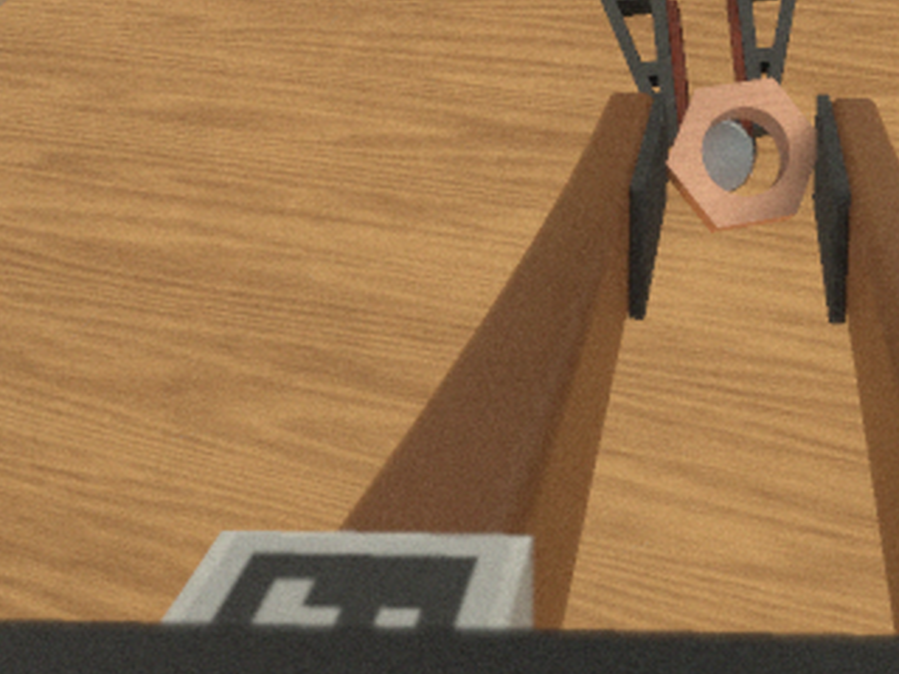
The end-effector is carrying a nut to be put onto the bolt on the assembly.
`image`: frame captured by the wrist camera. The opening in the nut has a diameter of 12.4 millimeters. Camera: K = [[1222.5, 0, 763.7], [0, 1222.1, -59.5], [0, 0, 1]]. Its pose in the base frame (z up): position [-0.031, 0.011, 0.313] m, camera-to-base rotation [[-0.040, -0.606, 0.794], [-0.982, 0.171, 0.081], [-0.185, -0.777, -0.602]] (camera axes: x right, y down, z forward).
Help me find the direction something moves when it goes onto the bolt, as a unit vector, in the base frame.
[0.70, 0.12, -0.70]

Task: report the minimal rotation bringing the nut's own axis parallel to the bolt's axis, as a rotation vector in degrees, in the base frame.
[-5, -8, -6]

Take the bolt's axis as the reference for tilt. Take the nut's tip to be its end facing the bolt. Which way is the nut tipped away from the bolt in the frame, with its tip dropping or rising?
dropping

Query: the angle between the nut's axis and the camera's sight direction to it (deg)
10 degrees

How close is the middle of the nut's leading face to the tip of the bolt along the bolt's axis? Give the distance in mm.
Hard to tell from nearly end-on: probably 0 to 15 mm. A look from the side would settle it.

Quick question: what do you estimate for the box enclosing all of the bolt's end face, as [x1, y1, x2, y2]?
[679, 119, 754, 195]

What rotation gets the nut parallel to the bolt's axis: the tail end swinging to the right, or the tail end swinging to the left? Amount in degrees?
left, 6 degrees

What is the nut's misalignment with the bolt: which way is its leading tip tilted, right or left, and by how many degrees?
Left, 6 degrees

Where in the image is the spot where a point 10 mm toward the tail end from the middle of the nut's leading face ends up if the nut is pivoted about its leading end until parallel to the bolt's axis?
[737, 163]

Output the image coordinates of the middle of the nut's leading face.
[737, 160]

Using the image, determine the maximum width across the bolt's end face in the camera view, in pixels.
76 px

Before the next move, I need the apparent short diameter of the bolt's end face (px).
74 px

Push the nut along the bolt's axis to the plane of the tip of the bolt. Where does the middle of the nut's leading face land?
[737, 158]

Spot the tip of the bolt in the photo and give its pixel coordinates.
[717, 157]

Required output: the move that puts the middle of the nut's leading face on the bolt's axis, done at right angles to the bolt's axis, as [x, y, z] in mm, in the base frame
[0.2, 3.1, 0.7]
